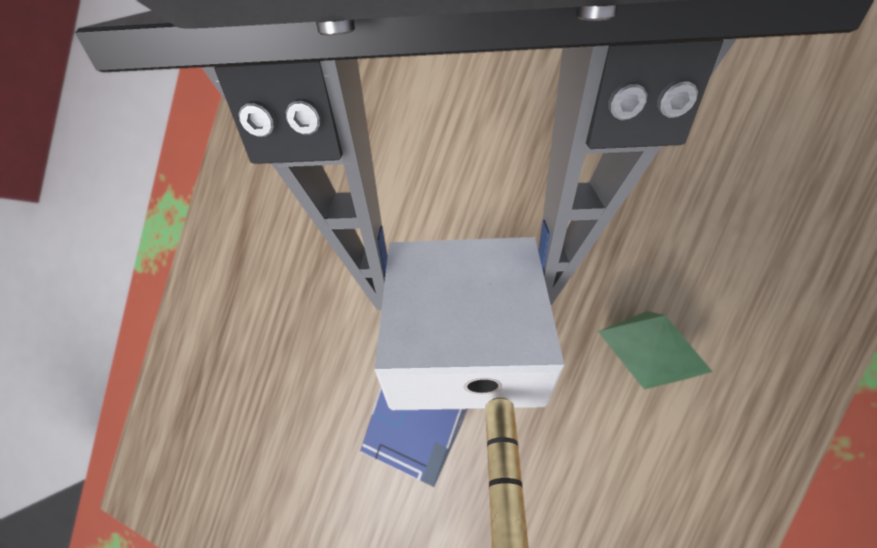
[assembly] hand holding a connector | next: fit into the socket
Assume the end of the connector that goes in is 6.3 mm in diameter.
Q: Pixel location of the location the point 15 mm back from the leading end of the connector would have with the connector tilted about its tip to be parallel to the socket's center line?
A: (507, 476)
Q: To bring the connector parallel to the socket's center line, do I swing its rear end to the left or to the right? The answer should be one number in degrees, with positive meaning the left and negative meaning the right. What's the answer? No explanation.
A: -2
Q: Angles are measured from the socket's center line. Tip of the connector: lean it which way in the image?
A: Left
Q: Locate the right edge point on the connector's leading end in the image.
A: (509, 401)
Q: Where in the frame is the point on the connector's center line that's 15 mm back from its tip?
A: (504, 474)
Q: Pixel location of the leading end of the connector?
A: (499, 401)
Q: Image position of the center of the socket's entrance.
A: (482, 386)
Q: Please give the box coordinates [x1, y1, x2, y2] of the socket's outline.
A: [467, 379, 498, 392]
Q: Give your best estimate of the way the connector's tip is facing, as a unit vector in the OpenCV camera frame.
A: [0.04, -0.71, 0.70]
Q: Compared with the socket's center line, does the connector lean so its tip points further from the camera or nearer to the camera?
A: further
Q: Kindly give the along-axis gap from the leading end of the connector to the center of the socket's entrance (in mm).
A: 2.3
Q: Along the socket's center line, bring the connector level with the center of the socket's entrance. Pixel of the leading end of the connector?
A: (498, 391)
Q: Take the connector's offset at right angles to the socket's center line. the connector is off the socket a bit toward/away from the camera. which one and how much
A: away, 3.5 mm
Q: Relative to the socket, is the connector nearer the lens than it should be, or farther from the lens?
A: Farther
